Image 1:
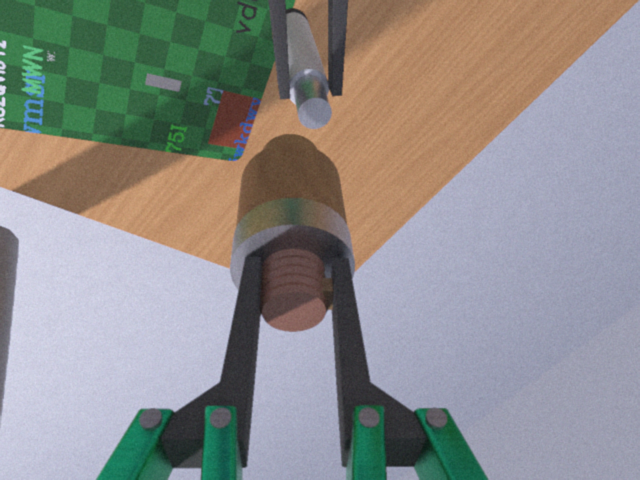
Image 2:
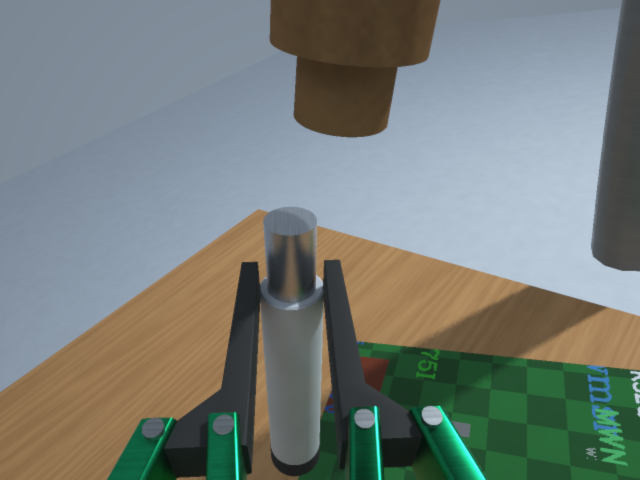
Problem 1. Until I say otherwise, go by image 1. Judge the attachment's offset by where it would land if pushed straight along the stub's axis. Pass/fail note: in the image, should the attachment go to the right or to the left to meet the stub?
To the right
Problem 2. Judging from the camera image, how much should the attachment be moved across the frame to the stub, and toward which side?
15.1 mm toward the right
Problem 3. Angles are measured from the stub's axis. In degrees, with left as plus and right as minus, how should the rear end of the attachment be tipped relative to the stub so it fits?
-4°
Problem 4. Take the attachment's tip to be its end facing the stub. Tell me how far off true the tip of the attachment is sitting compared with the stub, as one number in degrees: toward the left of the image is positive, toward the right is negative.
-4°
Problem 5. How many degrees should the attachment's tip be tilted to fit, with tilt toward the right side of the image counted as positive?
-4°
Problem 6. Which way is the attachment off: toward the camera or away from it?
Away from the camera, 3.4 mm.
